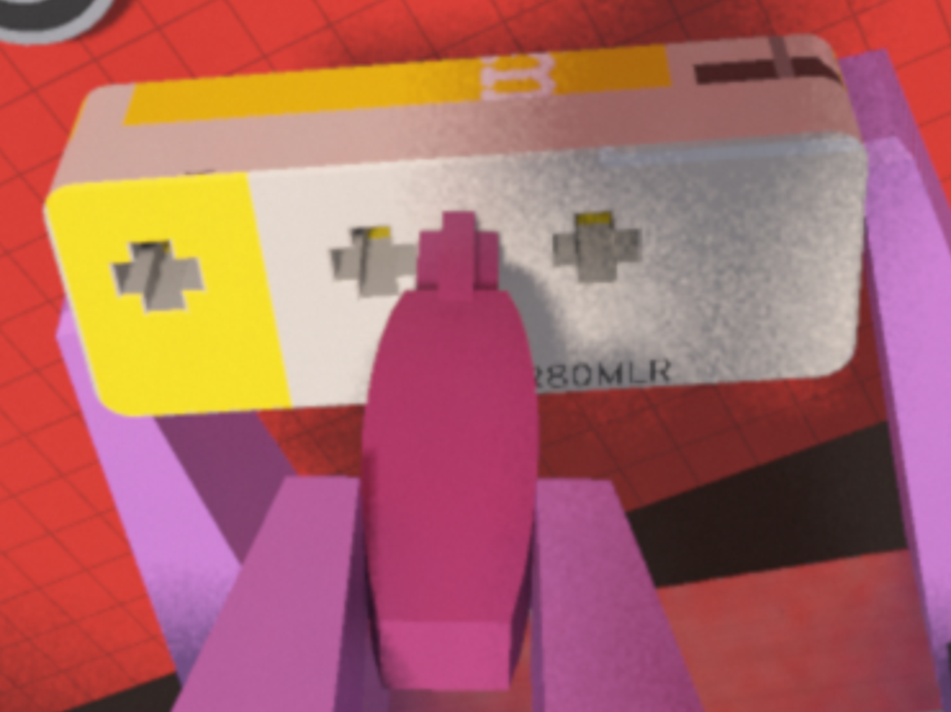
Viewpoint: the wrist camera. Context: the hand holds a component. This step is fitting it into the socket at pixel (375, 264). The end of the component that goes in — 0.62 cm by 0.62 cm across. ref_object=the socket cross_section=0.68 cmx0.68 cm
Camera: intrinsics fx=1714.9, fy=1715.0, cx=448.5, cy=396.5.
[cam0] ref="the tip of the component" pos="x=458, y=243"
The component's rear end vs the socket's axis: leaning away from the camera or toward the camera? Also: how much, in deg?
2° toward
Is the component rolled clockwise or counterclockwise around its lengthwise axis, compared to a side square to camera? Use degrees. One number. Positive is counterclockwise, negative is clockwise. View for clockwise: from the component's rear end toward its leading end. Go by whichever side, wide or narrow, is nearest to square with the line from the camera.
2
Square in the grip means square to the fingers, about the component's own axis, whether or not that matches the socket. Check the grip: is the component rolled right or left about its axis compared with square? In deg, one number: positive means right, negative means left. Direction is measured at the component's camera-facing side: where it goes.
0
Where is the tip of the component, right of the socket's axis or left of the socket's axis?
Right
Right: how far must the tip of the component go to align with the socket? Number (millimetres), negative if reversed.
-6.5
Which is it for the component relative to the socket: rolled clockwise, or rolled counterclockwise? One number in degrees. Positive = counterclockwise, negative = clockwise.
-5
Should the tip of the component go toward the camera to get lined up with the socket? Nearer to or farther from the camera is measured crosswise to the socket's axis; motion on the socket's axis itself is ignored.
No
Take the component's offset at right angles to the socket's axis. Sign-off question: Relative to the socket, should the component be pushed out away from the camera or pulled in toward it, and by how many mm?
Out away from the camera, 2.7 mm
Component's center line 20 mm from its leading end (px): x=453, y=395
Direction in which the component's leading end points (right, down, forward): [0.02, -0.60, 0.80]
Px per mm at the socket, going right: 12.5
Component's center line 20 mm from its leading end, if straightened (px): x=454, y=403
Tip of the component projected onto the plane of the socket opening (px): x=458, y=241
